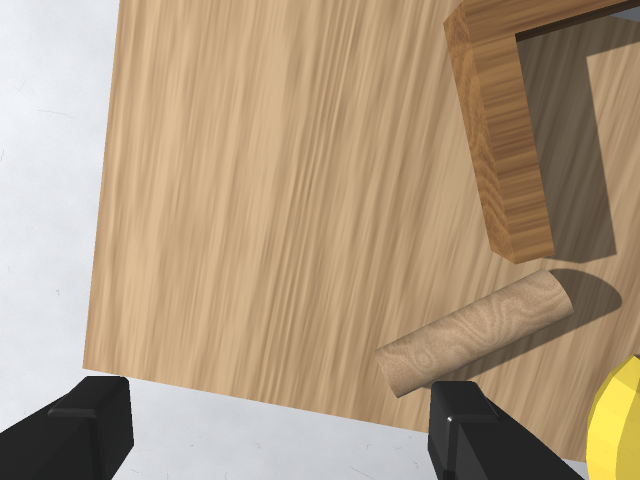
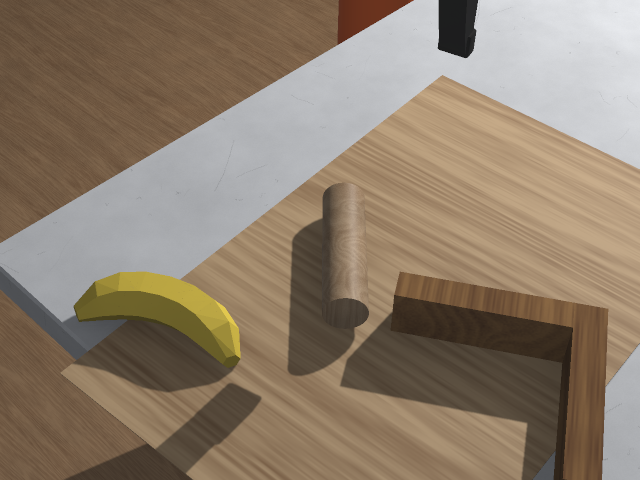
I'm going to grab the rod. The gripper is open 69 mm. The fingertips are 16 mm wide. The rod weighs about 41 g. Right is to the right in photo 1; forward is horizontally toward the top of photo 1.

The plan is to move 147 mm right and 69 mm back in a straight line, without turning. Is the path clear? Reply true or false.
true
